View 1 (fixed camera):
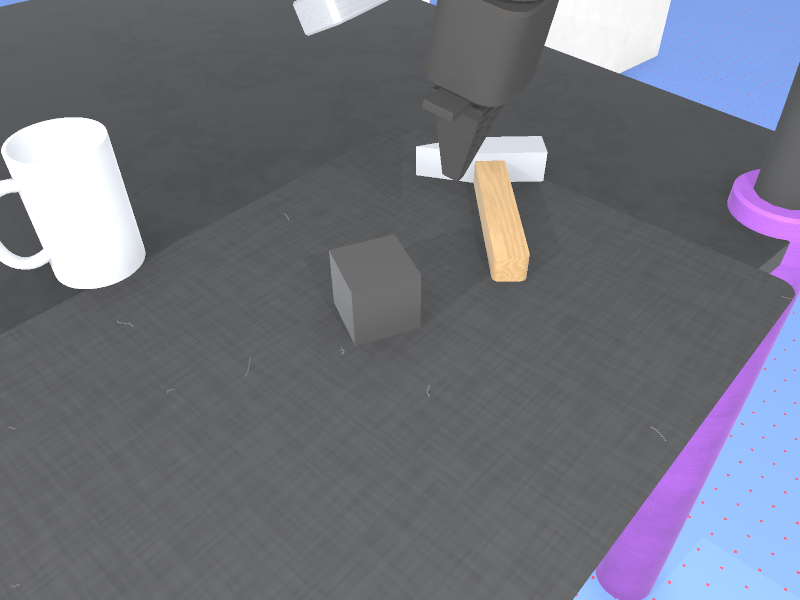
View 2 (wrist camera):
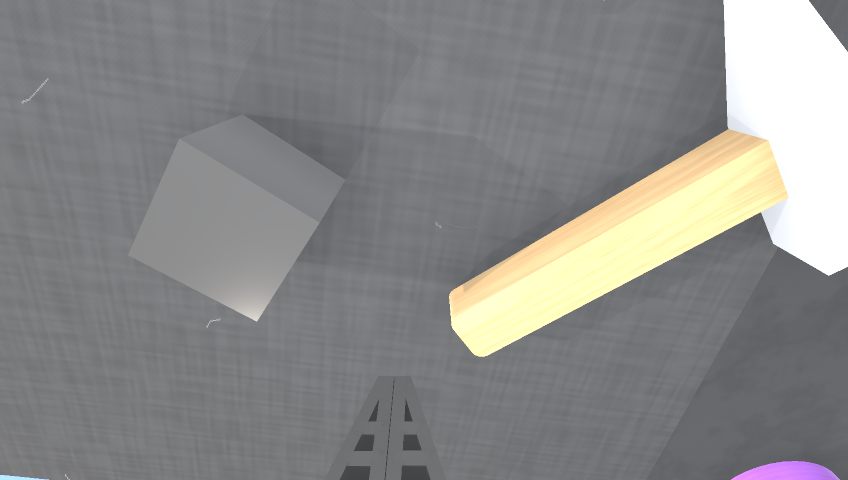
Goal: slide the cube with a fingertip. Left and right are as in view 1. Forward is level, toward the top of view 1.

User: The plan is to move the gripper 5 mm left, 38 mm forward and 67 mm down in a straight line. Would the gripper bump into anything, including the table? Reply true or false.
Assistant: false
